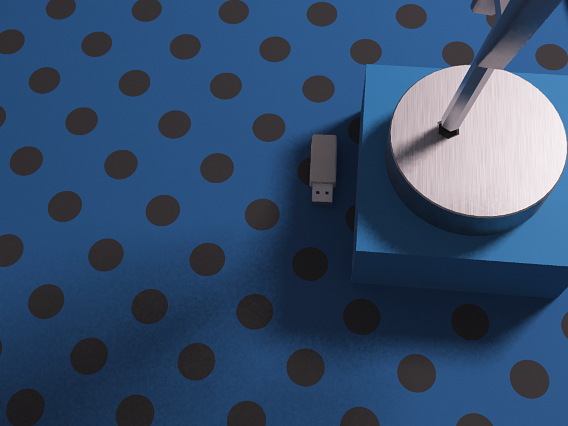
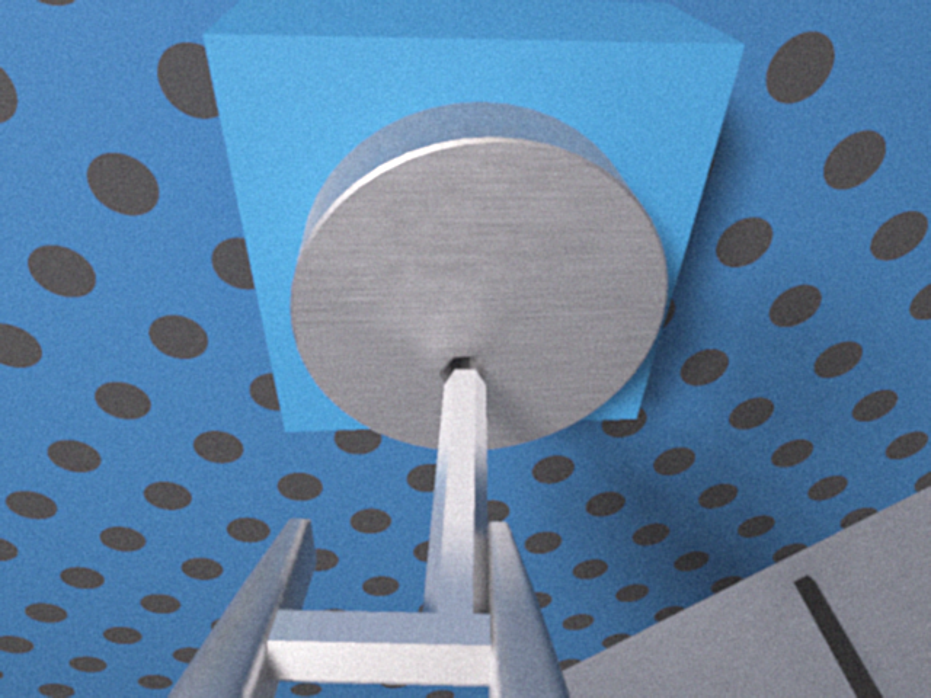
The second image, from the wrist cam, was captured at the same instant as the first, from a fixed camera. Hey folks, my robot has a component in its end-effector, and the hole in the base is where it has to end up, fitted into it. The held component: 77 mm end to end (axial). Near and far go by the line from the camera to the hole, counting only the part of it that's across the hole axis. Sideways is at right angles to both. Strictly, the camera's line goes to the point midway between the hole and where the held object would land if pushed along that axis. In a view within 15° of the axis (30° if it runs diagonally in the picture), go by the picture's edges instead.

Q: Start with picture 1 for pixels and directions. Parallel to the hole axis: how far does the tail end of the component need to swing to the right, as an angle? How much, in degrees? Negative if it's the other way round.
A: -8
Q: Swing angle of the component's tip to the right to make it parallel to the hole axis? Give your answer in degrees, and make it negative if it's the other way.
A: +8
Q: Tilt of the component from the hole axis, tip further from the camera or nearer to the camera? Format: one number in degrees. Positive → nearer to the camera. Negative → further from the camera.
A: +9
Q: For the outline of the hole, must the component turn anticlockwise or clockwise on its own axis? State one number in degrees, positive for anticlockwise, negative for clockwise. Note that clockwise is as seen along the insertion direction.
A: -2
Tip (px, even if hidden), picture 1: (449, 124)
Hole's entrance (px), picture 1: (448, 128)
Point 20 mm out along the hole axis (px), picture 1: (455, 106)
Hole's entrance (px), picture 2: (463, 373)
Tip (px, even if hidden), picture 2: (465, 384)
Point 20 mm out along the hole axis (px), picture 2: (471, 431)
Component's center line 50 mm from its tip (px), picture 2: (459, 536)
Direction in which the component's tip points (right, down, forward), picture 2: [0.02, -0.47, 0.88]
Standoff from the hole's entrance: 4.1 mm
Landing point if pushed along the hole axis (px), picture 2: (463, 373)
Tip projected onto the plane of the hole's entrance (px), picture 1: (448, 128)
